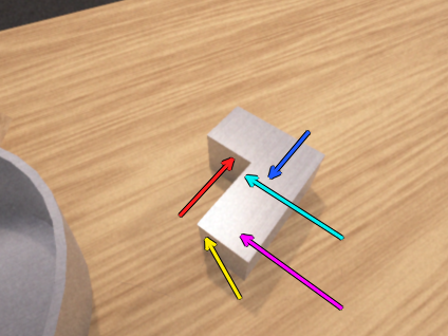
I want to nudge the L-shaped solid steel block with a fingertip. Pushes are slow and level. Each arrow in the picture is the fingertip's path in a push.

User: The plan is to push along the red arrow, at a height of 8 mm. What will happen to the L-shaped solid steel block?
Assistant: It slides, and turns clockwise by about 15° (seen from above).
